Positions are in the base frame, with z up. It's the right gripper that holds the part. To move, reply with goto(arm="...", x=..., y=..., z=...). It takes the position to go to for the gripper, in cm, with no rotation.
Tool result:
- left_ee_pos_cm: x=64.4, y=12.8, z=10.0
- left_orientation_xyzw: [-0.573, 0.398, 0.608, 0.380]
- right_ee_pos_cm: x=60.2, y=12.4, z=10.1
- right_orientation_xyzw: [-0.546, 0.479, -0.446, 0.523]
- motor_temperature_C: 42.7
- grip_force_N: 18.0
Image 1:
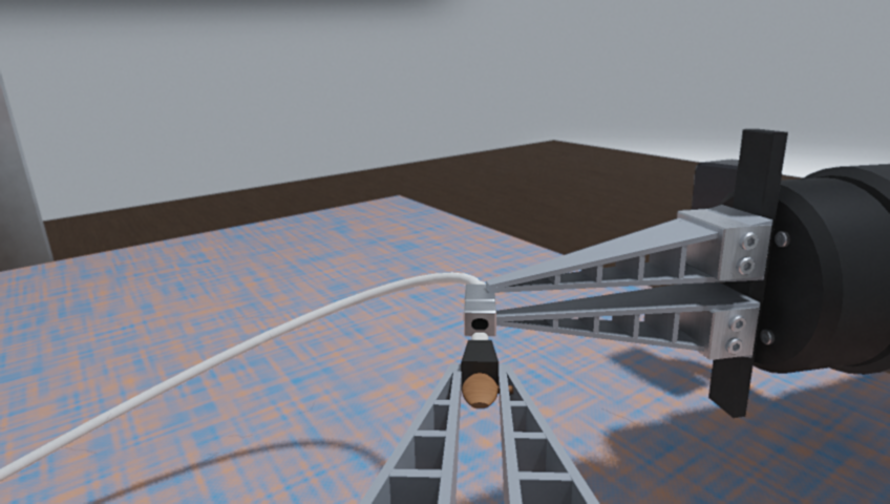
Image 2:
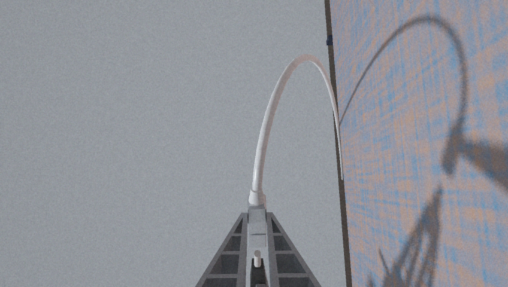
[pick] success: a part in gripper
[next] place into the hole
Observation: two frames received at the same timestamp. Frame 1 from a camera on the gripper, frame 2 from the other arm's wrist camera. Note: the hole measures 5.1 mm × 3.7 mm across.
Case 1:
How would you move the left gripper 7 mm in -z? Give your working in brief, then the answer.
Now at x=64.4, y=12.8, z=10.0
Move by x=0.0, y=0.0, z=-0.7
x: 64.4 + 0.0 = 64.4
y: 12.8 + 0.0 = 12.8
z: 10.0 - 0.7 = 9.3
Answer: goto(arm="left", x=64.4, y=12.8, z=9.3)
